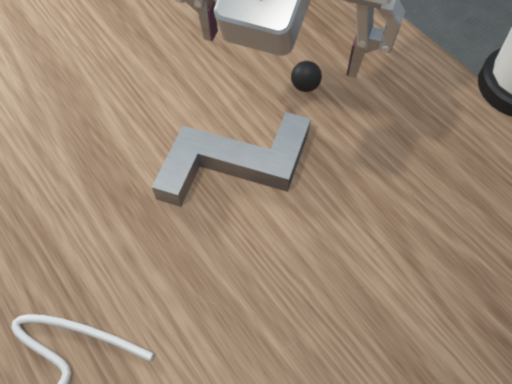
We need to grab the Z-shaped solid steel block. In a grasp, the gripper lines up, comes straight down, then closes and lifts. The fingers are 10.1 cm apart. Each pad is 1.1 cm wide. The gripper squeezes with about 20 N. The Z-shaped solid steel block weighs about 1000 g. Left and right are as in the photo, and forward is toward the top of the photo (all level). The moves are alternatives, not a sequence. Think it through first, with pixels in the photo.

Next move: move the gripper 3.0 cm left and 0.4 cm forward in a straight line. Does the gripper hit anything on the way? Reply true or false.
Path of the gripper's tip: (280, 52) to (239, 48)
Height above the table: 16.4 cm to 16.4 cm
Nothing is in the way.
Answer: false

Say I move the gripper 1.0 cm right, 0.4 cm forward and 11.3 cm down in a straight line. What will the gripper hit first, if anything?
Path of the gripper's tip: (280, 52) to (287, 139)
Height above the table: 16.4 cm to 5.1 cm
Nothing is in the way.
Answer: Nothing

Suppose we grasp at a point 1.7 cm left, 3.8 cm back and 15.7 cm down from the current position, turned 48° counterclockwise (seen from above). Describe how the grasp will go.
Open fingertips: (210, 226) and (303, 180)
Their height above the table: 0.7 cm
Way in: clear.
The fingers overlap it by 1.6 cm from their tips.
They only catch its edge, so the first finger pushes it aside.
Answer: A finger catches its edge, and pushes it aside.

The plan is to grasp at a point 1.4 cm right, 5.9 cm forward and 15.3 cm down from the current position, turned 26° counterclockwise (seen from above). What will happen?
Open fingertips: (238, 122) and (335, 113)
Their height above the table: 1.1 cm
Way in: clear.
The fingers overlap it by 1.2 cm from their tips.
They meet a corner or a slope.
That's too steep for friction to hold.
Answer: It slips out as the fingers close.

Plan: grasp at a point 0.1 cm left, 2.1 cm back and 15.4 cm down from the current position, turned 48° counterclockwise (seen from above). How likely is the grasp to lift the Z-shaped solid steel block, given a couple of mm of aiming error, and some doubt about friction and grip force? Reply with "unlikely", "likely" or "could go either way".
Open fingertips: (227, 208) and (319, 163)
Their height above the table: 1.0 cm
Way in: clear.
The fingers overlap it by 1.3 cm from their tips.
They meet a corner or a slope.
That's too steep for friction to hold.
Answer: unlikely
